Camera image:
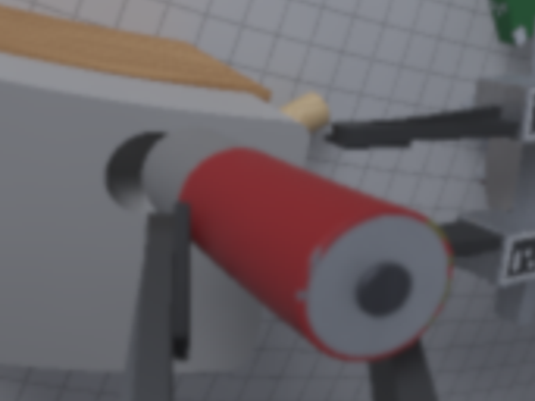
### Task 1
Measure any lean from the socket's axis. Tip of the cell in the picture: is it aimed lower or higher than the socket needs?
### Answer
lower
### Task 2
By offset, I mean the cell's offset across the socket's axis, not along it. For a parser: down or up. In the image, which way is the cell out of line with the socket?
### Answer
up
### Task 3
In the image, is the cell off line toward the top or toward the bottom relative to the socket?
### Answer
Toward the top
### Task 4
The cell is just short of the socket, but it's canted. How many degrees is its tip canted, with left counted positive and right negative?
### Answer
-3°
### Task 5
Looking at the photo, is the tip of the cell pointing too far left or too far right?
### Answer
It's pointing too far right.
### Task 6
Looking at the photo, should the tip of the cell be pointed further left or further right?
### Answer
It should be pointed further left.
